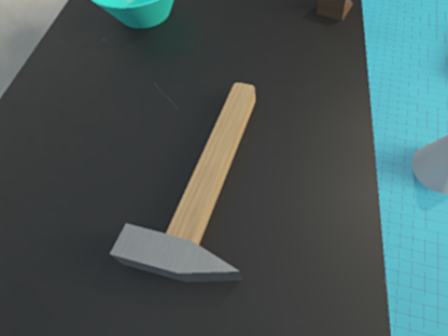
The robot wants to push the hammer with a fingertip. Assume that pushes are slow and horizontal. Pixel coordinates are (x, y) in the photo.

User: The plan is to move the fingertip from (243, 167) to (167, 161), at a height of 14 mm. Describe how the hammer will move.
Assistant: It slides, and turns counterclockwise by about 40° (seen from above).
